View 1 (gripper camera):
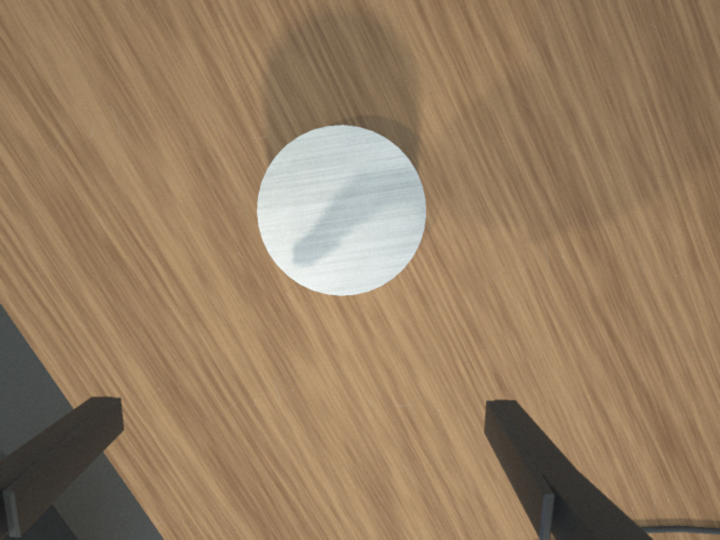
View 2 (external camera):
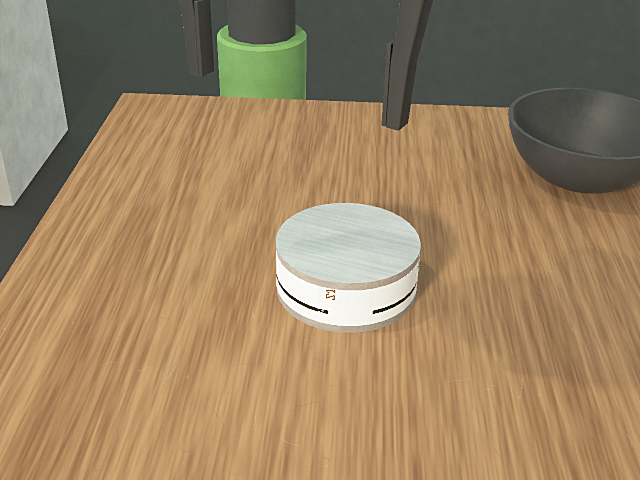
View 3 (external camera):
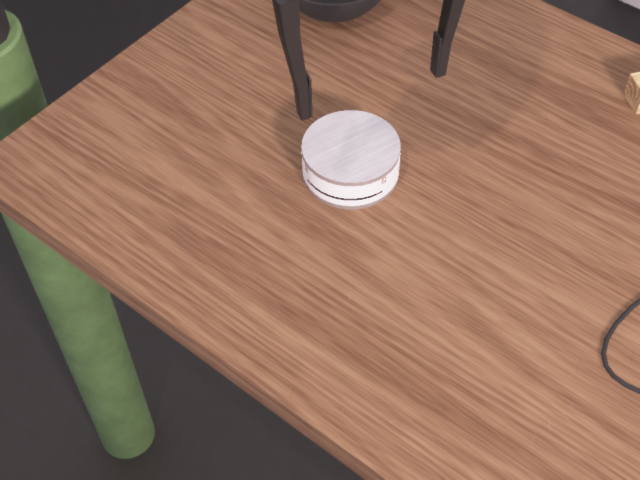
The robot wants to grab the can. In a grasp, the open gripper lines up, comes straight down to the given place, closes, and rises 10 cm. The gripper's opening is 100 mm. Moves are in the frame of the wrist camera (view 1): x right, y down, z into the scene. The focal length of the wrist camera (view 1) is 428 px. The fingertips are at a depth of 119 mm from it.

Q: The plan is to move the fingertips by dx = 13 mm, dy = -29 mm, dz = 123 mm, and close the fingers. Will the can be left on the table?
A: Yes.

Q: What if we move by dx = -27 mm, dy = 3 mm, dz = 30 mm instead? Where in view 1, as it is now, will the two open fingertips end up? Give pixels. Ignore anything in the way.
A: [93, 393] and [381, 395]

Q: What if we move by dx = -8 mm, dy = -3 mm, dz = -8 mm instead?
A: [74, 413] and [462, 416]

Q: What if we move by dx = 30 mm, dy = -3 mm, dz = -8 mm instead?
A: [225, 413] and [610, 416]
